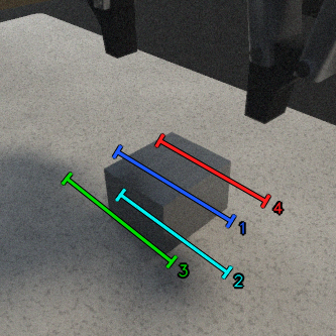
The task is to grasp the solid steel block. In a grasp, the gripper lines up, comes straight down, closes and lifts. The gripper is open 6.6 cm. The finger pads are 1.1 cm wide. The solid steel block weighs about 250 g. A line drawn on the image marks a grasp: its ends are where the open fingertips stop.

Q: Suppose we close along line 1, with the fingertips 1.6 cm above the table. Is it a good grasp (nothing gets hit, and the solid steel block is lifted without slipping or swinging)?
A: Yes.
